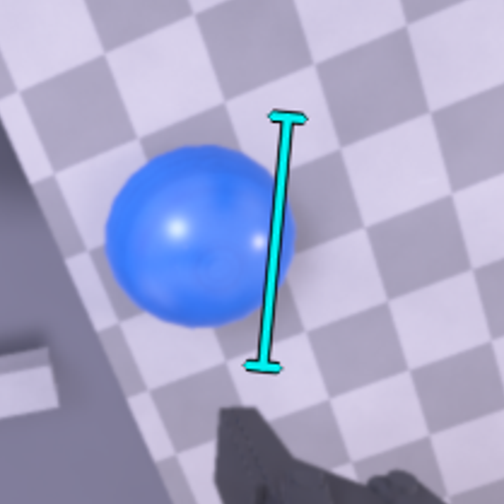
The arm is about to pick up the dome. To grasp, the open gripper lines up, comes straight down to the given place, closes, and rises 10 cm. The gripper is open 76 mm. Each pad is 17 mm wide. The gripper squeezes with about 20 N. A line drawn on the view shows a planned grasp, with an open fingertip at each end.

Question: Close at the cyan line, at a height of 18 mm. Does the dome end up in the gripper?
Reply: No.
